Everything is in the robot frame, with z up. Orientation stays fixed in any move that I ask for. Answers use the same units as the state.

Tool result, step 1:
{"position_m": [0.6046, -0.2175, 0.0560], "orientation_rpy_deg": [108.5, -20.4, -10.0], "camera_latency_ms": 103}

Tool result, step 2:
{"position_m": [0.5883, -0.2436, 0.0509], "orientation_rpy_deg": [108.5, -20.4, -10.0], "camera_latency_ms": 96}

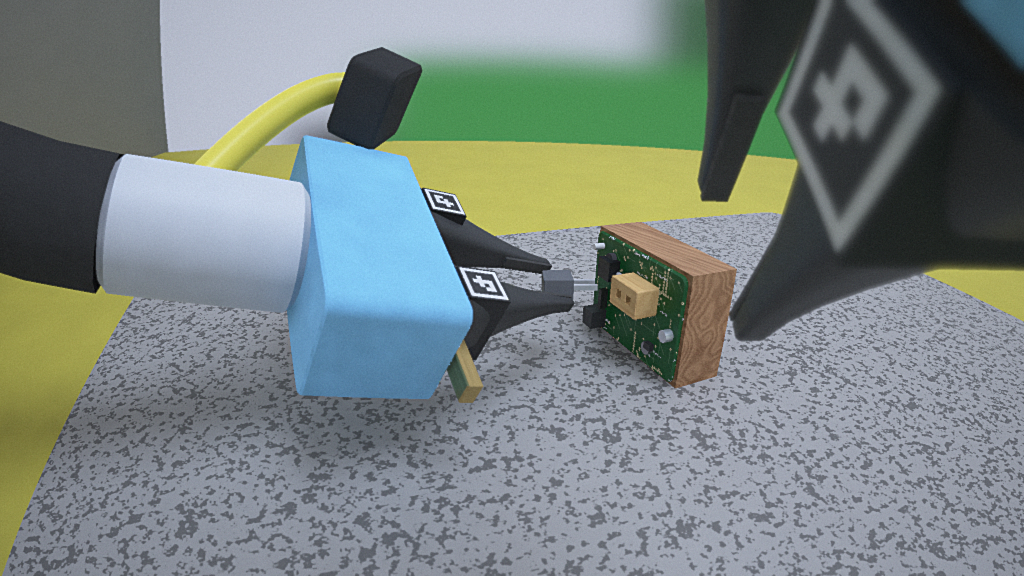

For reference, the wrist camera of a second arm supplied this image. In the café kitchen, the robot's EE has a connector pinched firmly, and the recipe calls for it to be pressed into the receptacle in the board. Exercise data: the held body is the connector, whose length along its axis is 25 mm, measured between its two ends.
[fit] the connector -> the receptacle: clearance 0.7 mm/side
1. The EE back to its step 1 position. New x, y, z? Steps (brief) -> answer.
Now at [0.5883, -0.2436, 0.0509]
Move by [0.0163, 0.0261, 0.0051]
x: 0.5883 + 0.0163 = 0.6046
y: -0.2436 + 0.0261 = -0.2175
z: 0.0509 + 0.0051 = 0.0560
Answer: [0.6046, -0.2175, 0.0560]
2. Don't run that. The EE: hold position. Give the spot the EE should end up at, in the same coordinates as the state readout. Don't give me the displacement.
[0.5883, -0.2436, 0.0509]
